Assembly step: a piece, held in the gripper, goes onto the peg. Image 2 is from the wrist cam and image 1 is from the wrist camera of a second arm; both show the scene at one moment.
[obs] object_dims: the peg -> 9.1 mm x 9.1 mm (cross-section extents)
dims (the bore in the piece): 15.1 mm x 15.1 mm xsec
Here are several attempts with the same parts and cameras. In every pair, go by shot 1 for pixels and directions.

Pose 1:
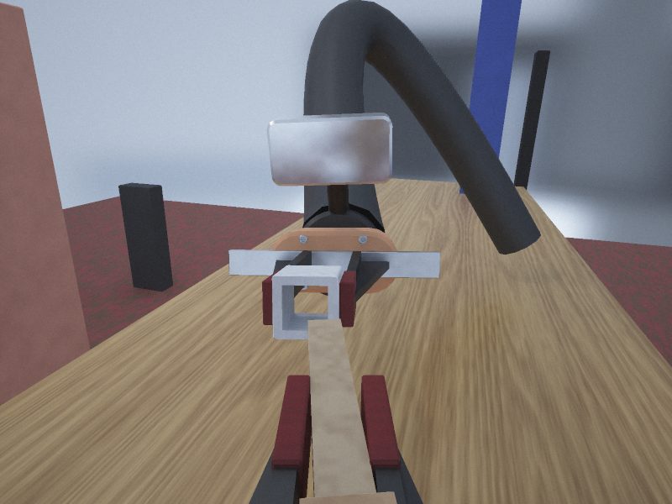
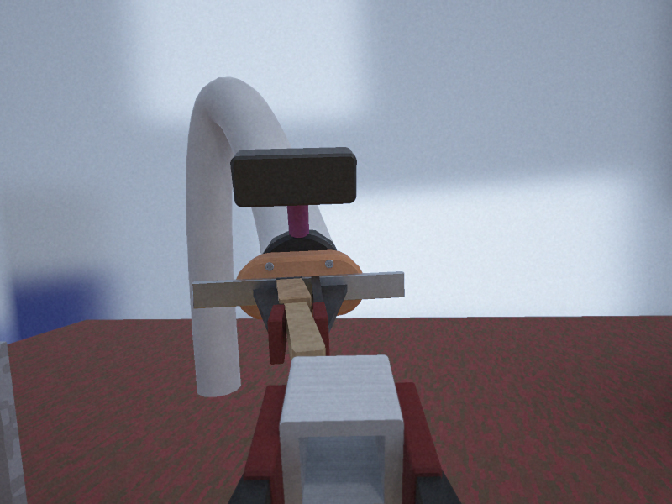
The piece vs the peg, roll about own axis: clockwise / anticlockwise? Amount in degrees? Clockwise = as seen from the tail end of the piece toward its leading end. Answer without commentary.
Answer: 0 deg

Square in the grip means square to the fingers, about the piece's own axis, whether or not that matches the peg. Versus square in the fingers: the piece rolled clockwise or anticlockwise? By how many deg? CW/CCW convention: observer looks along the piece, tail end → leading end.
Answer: 0 deg

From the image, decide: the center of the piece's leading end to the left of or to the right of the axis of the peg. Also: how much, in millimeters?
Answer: 5.3 mm left

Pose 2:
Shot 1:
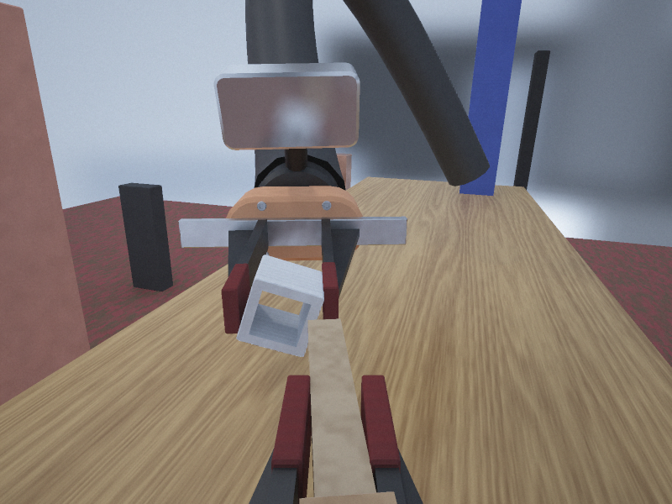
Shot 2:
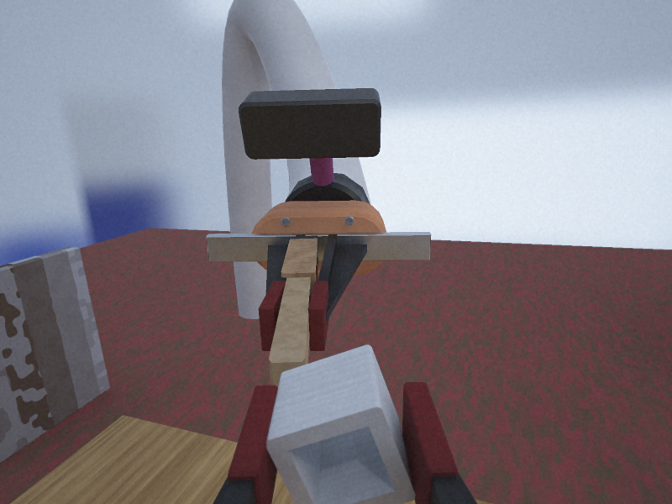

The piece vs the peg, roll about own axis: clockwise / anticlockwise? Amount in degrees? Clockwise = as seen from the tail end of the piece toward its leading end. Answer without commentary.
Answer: 19 deg anticlockwise

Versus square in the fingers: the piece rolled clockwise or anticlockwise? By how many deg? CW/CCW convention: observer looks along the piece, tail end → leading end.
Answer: 19 deg anticlockwise

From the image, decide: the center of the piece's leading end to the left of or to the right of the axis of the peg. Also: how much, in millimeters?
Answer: 12.9 mm left

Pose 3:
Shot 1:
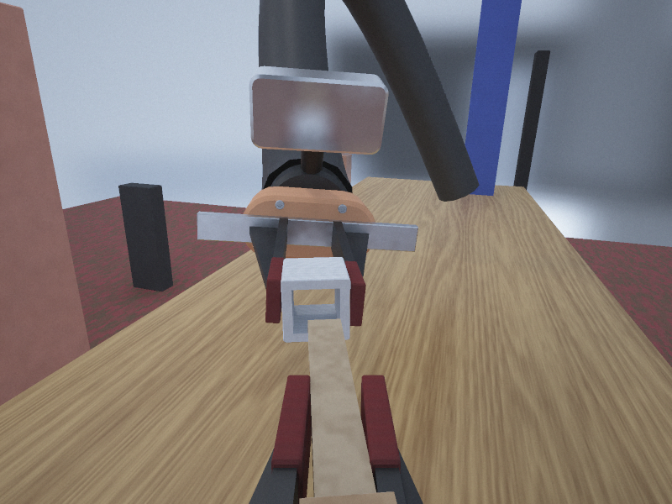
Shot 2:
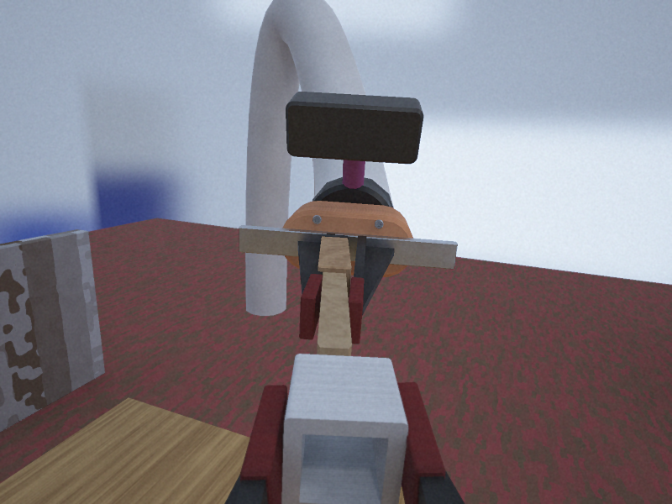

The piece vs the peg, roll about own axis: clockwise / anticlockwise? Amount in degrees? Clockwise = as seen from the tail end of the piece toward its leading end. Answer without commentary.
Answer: 0 deg

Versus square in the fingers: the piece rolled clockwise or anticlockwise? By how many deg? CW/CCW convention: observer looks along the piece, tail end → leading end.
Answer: 5 deg clockwise

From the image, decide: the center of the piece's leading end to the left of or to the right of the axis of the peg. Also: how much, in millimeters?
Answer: 1.7 mm left

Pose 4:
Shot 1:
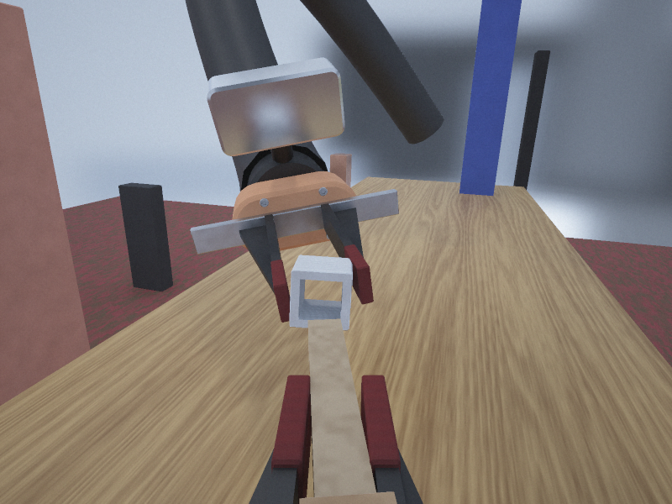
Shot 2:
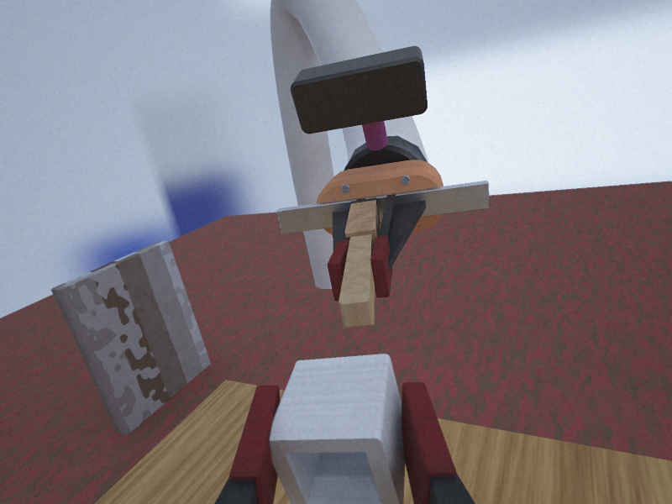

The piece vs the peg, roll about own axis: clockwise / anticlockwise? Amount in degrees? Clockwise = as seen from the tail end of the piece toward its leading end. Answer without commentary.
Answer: 4 deg anticlockwise

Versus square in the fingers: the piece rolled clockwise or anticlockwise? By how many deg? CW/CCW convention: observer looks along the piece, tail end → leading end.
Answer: 13 deg anticlockwise
